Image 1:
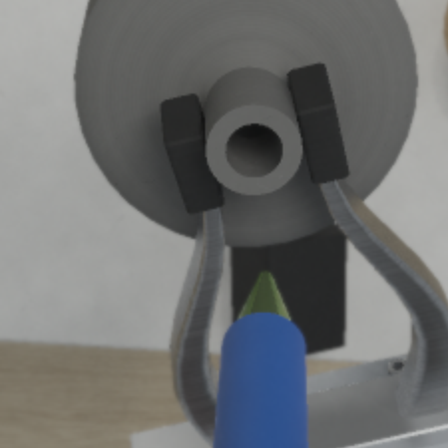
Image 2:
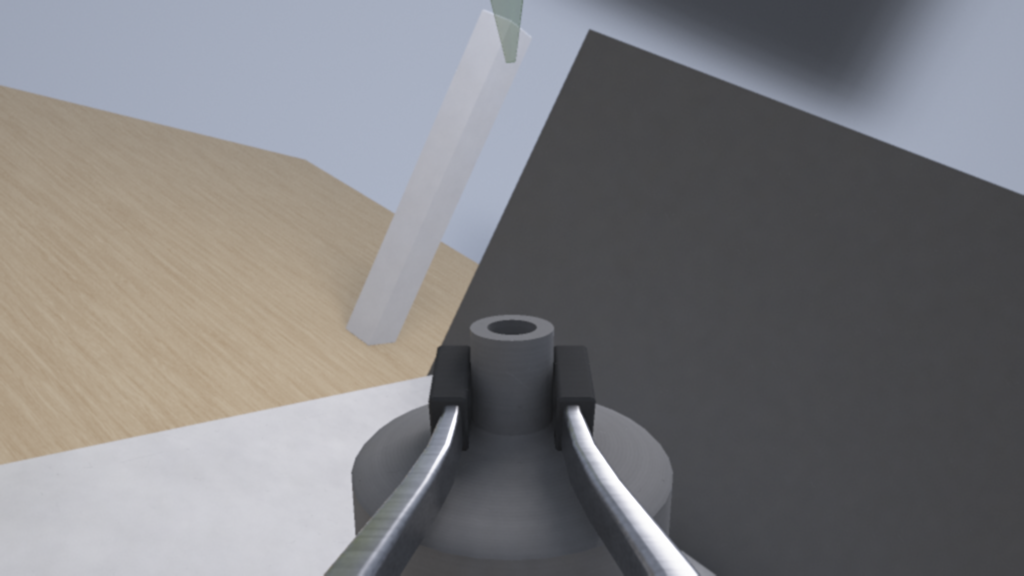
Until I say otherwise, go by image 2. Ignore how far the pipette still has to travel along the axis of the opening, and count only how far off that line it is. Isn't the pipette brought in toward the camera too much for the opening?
No
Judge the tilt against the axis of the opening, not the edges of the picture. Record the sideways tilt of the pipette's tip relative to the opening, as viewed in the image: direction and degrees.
Right, 3.7°
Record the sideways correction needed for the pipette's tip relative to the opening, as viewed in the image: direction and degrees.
Left, 3.7°
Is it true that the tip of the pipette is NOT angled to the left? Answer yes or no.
yes
